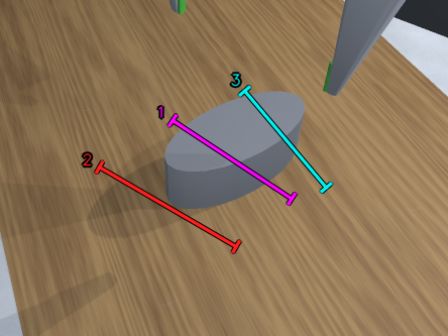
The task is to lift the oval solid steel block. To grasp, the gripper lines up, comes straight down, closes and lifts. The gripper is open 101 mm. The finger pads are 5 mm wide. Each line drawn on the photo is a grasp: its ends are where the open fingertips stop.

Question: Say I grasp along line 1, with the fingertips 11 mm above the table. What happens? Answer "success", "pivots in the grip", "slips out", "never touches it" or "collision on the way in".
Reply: success
